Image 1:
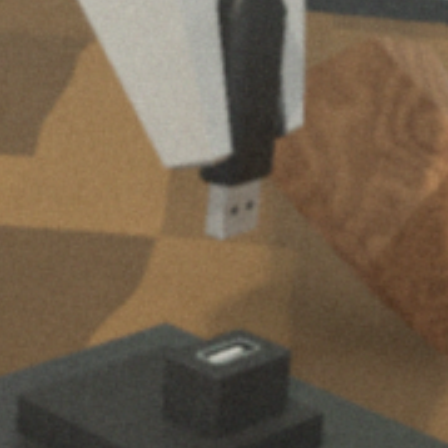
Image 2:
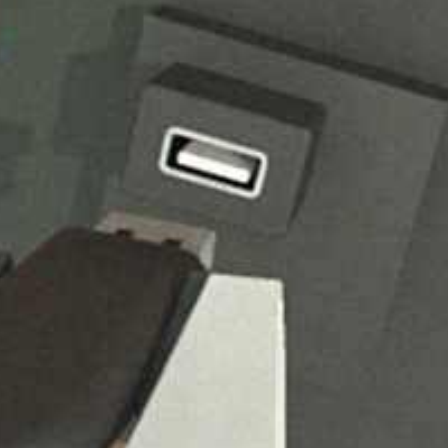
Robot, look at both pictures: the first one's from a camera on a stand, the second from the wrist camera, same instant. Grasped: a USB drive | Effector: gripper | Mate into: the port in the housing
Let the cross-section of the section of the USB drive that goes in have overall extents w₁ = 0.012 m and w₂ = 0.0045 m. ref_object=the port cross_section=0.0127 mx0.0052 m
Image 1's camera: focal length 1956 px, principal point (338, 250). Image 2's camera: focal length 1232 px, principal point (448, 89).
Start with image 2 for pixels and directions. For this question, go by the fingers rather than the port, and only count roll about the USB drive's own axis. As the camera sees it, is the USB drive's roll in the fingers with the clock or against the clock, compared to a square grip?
with the clock

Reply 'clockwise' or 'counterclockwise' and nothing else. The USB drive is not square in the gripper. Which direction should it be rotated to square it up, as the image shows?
counterclockwise

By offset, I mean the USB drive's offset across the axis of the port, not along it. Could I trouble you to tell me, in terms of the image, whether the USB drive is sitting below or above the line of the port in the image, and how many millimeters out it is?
Below, 0.9 mm

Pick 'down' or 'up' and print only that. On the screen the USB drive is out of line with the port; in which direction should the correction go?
up

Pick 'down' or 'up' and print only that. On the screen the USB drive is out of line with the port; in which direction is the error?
down

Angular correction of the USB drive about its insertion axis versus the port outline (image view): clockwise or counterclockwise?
clockwise

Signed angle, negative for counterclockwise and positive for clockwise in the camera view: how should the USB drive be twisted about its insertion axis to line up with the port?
6°

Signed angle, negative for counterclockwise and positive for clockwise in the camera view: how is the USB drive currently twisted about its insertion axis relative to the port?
-6°

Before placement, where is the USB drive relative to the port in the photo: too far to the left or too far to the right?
It's too far to the right.

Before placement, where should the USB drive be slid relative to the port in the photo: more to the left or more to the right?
It should be slid more to the left.

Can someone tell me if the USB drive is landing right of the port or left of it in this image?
It's landing right of it.
